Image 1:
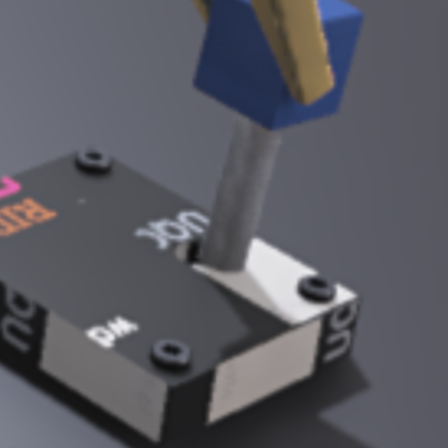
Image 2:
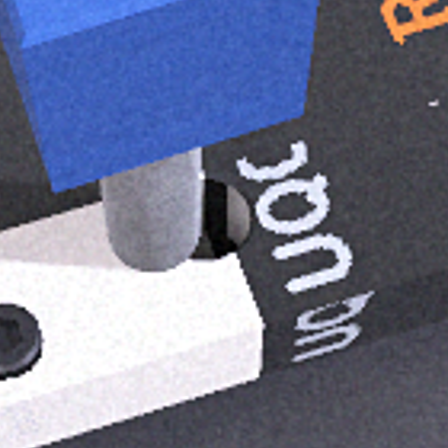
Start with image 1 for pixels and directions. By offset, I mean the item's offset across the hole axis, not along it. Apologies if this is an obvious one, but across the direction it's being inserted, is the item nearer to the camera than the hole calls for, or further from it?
nearer

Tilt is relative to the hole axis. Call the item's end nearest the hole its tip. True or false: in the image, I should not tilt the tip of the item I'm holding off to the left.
True

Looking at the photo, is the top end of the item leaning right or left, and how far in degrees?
Right, 5°

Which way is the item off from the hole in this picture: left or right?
right

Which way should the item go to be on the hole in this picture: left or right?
left

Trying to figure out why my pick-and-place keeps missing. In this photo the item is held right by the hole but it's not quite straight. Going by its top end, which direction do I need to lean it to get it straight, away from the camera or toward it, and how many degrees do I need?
Toward the camera, 3°

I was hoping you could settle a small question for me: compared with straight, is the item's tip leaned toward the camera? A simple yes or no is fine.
Yes

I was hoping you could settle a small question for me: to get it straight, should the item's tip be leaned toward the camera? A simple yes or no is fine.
No
